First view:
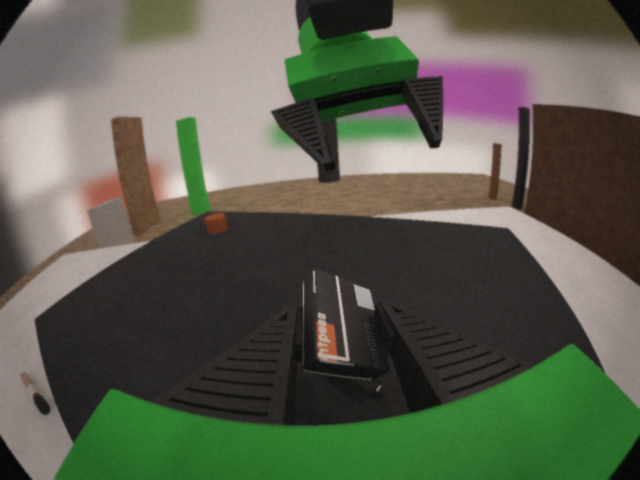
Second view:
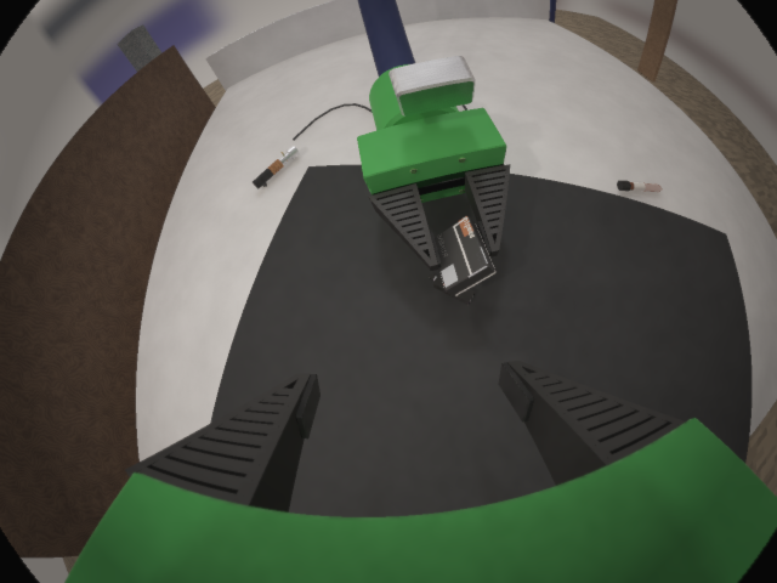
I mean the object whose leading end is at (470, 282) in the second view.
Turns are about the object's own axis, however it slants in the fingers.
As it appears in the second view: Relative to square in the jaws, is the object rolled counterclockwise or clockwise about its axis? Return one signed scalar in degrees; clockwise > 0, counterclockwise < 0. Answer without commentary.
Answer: -30
